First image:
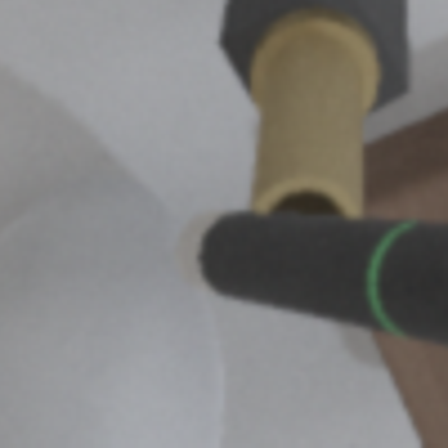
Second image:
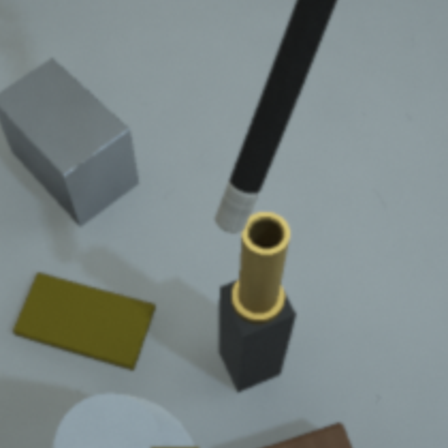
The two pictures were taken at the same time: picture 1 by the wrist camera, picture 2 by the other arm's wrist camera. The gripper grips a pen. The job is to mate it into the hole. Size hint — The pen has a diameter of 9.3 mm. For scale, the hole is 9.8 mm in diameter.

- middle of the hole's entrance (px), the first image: [304, 232]
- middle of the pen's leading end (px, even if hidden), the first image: [212, 250]
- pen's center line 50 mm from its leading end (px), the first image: [314, 264]
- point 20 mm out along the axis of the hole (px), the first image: [298, 319]
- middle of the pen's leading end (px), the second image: [228, 225]
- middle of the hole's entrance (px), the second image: [265, 232]
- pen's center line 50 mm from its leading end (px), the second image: [289, 72]
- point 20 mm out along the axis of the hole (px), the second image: [270, 195]
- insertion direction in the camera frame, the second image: [0.05, 0.49, 0.87]
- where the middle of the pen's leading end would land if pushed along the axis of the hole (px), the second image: [228, 230]
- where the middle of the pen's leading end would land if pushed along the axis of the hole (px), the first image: [214, 238]
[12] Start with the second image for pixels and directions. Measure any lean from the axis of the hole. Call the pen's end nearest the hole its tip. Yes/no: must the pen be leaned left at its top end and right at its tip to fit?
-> yes
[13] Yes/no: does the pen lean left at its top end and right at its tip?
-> no
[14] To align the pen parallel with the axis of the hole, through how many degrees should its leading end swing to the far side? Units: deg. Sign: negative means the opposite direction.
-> 25
